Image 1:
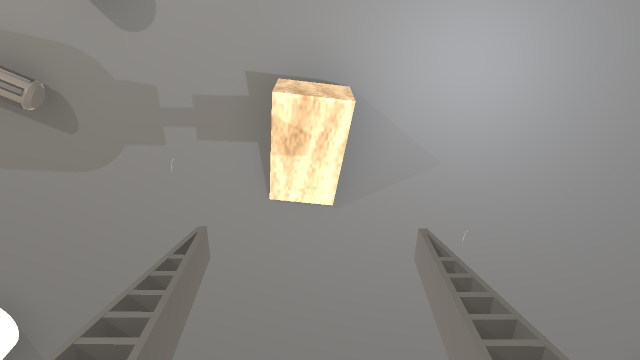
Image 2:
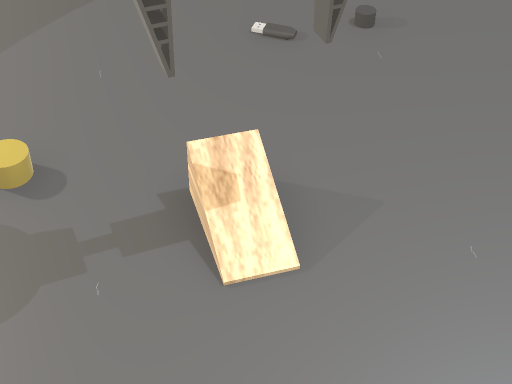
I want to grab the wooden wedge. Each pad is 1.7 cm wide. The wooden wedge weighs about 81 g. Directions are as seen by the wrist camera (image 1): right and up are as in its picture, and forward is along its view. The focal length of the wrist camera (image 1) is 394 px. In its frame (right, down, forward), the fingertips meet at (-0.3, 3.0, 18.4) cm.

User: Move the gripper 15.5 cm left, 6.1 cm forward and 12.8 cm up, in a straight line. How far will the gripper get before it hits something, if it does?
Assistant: All the way

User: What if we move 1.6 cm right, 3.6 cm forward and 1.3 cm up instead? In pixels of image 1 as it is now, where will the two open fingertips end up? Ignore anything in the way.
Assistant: (255, 207) and (428, 209)

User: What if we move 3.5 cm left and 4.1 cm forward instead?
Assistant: (168, 230) and (338, 232)

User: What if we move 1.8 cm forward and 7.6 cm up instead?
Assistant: (218, 88) and (407, 91)

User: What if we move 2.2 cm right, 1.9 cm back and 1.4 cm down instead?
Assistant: (248, 283) and (479, 285)
